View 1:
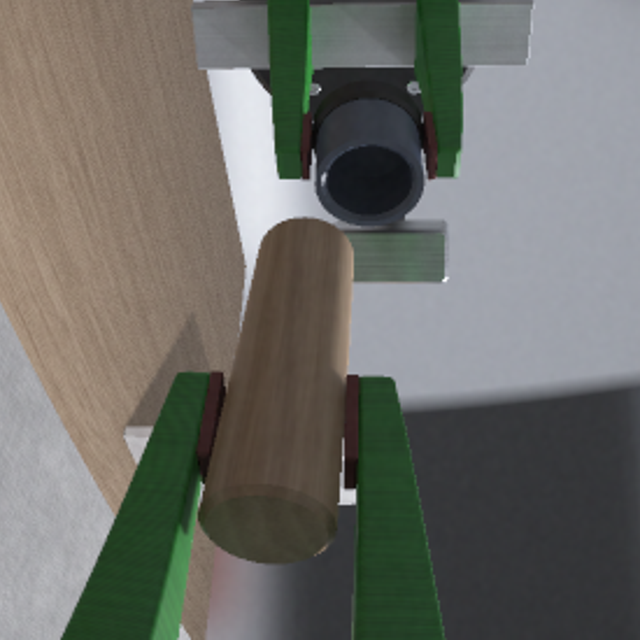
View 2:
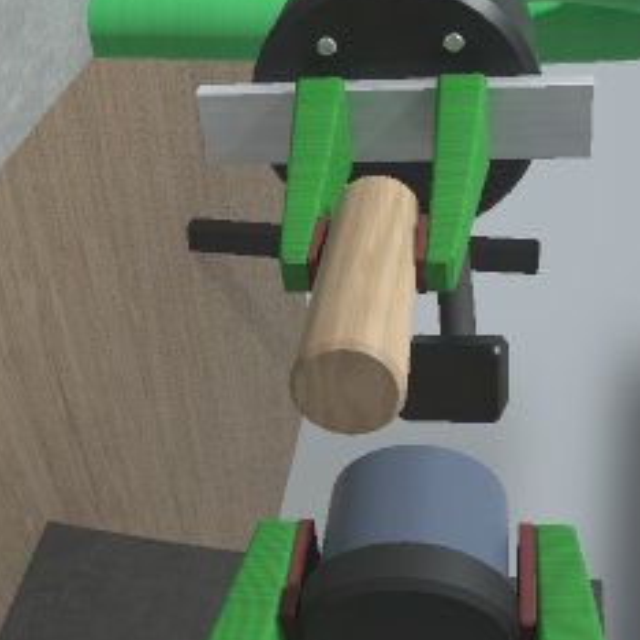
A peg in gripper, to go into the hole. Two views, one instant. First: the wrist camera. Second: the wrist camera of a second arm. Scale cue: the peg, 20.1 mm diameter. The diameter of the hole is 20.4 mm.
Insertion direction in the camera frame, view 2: [-0.10, 0.47, -0.88]

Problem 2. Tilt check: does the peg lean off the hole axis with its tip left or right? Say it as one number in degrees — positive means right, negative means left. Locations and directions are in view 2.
1
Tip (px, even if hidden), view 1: [306, 253]
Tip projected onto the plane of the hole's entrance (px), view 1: [311, 183]
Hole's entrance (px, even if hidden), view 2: [419, 505]
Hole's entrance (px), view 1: [369, 184]
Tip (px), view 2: [346, 392]
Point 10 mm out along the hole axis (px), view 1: [370, 210]

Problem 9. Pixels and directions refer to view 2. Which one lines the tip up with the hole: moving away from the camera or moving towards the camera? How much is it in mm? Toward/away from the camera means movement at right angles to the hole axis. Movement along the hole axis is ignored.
Towards, 2 mm

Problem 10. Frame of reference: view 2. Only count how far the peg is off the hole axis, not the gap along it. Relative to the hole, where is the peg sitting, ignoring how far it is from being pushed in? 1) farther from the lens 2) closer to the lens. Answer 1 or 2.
1

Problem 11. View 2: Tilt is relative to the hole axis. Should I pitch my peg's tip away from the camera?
Yes.

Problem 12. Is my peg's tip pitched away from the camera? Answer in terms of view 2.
No.
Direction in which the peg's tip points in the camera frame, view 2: [-0.08, 0.37, -0.93]
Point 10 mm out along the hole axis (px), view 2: [423, 457]
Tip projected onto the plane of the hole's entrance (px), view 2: [326, 504]

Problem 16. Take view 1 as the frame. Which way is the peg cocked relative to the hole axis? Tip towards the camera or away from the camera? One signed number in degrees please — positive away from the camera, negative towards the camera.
6

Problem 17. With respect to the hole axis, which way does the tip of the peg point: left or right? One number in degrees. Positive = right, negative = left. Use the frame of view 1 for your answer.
2
